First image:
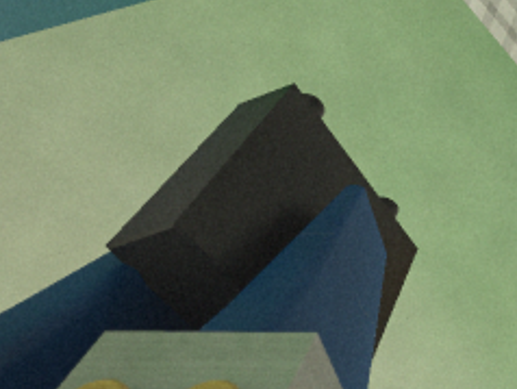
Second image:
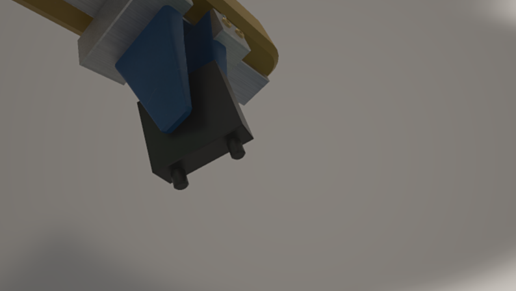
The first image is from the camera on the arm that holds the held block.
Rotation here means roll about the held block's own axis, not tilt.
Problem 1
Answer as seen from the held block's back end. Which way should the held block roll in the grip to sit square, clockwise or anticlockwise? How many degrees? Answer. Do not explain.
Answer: clockwise, 20°
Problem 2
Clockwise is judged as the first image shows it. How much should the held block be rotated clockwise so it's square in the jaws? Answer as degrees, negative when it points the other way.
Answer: 20
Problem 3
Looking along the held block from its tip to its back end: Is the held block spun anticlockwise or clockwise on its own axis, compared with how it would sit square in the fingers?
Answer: clockwise
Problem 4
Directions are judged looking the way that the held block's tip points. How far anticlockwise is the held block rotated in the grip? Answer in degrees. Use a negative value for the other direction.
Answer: 20
